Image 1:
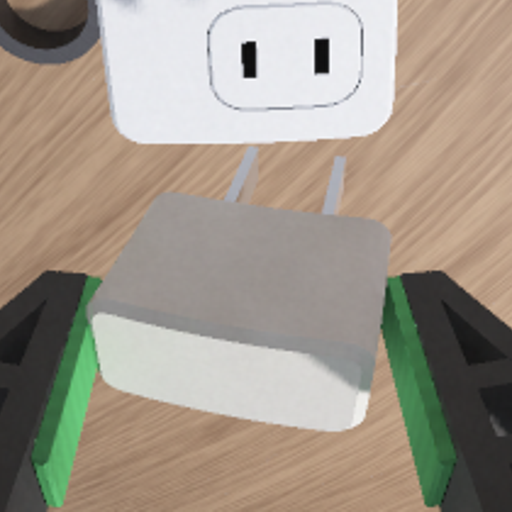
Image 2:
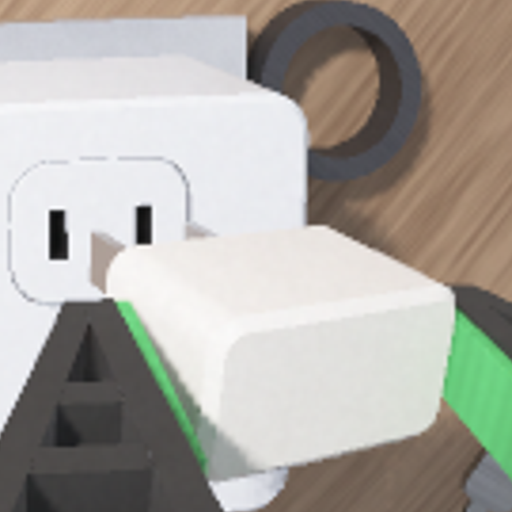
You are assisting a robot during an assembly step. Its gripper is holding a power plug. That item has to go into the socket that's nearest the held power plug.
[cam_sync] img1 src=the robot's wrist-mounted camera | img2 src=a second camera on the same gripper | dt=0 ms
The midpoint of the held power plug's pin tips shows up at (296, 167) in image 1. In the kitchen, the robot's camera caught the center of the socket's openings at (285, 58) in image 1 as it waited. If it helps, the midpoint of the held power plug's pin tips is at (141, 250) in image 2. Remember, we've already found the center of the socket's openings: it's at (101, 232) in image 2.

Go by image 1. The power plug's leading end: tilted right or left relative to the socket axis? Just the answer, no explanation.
right

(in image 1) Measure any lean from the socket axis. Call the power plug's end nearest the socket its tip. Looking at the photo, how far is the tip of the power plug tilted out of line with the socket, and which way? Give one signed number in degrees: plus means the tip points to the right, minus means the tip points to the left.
14°

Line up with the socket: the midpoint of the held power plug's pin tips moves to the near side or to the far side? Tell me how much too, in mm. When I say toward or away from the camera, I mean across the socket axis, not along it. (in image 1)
5 mm to the near side

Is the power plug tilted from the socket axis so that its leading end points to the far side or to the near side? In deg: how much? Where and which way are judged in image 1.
4 degrees to the far side

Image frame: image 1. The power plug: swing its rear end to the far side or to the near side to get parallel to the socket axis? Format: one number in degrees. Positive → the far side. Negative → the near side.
4
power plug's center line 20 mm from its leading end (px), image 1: (267, 255)
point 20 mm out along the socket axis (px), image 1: (293, 122)
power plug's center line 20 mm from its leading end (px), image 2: (226, 308)
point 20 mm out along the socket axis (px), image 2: (131, 274)
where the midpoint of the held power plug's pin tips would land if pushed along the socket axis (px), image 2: (101, 200)
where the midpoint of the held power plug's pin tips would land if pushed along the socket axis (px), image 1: (286, 81)
